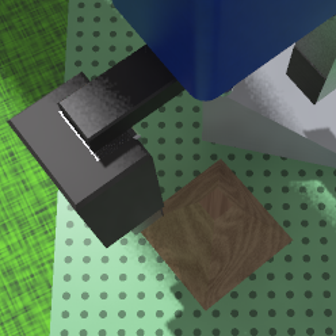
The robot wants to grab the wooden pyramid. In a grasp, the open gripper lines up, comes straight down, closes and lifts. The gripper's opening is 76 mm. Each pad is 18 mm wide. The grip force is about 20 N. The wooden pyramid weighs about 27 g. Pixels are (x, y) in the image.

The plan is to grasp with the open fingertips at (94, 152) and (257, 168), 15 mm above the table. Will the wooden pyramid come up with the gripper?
No.
